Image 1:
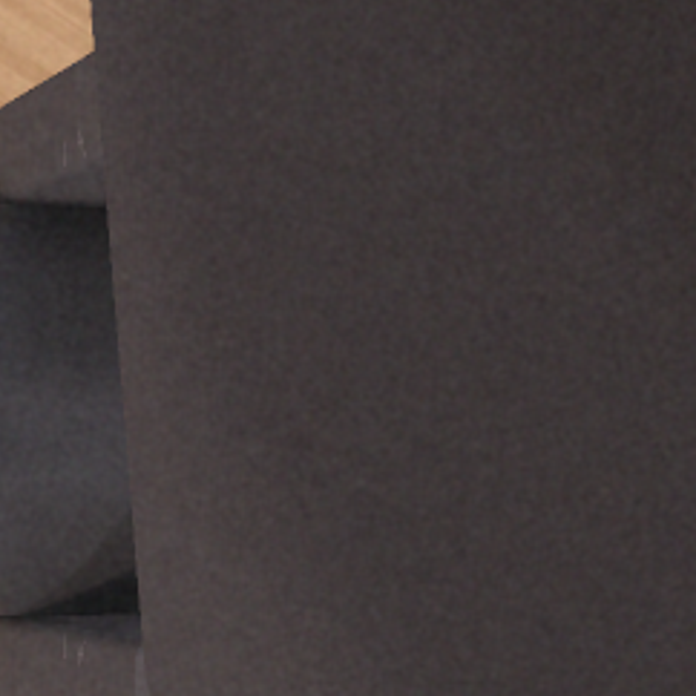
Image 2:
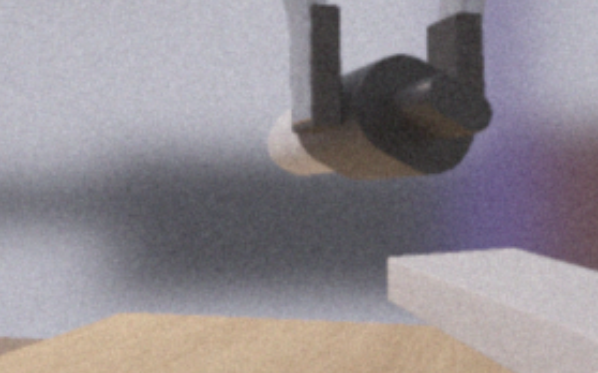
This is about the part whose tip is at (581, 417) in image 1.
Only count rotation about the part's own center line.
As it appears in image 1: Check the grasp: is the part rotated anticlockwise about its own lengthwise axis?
Yes
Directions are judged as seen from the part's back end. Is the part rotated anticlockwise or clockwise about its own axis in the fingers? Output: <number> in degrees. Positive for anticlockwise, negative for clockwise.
28.2
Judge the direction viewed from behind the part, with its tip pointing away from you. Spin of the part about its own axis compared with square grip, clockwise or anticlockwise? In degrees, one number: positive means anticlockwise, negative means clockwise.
28.2
